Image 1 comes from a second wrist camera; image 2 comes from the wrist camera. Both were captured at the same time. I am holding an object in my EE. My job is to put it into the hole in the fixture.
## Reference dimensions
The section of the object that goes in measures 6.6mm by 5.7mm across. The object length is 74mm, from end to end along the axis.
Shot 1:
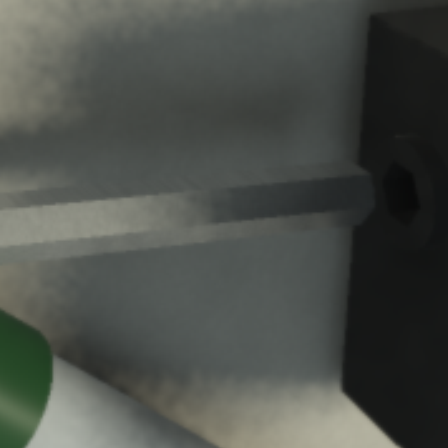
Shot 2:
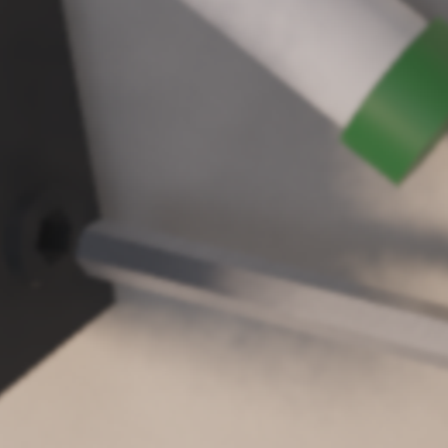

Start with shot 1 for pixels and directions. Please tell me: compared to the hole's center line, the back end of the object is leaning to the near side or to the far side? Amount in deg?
near side, 7°
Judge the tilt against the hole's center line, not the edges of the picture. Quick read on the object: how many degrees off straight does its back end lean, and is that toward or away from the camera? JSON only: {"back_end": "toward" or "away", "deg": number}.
{"back_end": "toward", "deg": 7}
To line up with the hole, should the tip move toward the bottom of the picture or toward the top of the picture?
down
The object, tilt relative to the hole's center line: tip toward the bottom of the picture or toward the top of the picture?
down
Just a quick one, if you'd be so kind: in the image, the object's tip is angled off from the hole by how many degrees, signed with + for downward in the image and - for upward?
+2°
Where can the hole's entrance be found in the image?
(400, 193)
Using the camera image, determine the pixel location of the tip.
(358, 192)
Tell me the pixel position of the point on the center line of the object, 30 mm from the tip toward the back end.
(97, 218)
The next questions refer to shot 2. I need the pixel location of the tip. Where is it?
(92, 245)
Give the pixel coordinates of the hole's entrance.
(54, 236)
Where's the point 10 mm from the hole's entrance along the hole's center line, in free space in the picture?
(130, 244)
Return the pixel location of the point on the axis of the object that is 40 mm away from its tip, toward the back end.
(398, 324)
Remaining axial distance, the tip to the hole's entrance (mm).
4.8 mm
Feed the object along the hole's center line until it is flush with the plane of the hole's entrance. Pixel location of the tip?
(57, 241)
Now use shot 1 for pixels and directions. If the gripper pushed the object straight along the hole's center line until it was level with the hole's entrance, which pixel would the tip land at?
(400, 186)
